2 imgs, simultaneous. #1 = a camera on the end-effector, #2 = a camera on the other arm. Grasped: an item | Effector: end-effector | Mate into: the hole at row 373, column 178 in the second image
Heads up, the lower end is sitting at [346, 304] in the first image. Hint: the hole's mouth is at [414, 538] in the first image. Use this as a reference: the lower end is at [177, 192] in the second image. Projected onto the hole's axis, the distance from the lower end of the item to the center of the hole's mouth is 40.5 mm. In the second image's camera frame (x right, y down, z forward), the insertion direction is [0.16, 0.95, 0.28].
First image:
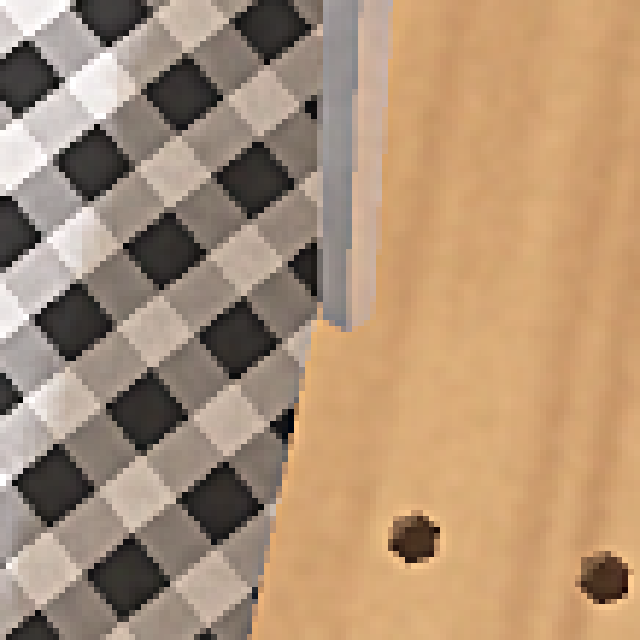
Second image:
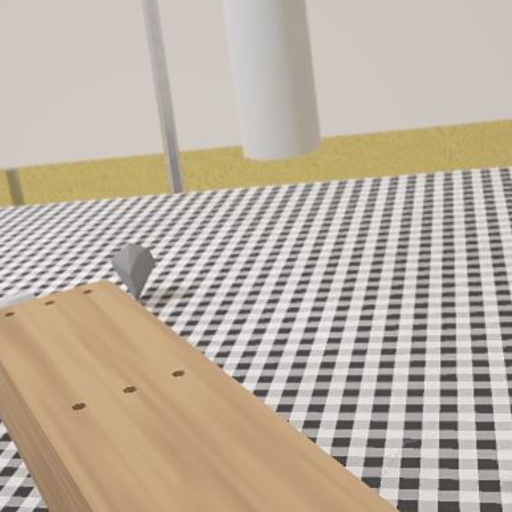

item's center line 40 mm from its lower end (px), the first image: [355, 40]
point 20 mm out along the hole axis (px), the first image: [428, 463]
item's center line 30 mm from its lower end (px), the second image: [156, 45]
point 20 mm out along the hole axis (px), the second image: [164, 289]
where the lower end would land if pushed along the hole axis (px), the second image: [206, 369]
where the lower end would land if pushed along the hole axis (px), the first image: [330, 481]
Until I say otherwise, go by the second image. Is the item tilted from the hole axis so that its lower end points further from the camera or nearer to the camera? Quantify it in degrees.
nearer, 0.3 degrees
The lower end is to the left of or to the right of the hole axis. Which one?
right
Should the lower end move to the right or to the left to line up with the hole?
left
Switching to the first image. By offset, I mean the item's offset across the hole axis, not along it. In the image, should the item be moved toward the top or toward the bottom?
Bottom
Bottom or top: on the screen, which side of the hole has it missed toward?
top
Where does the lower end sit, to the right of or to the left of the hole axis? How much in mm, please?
left, 5.0 mm
